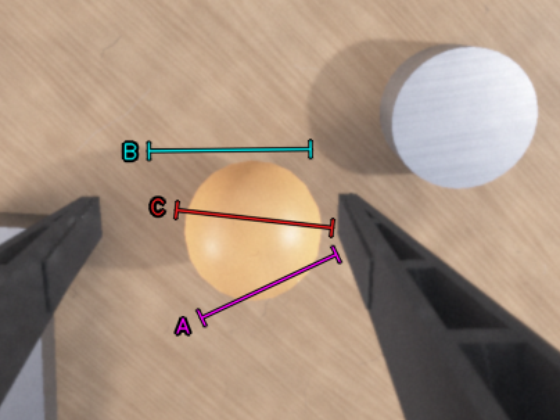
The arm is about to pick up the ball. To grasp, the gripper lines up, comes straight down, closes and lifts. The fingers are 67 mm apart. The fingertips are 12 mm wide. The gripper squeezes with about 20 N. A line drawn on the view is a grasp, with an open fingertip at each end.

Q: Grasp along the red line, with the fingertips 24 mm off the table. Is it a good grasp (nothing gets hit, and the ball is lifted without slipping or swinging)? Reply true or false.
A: true
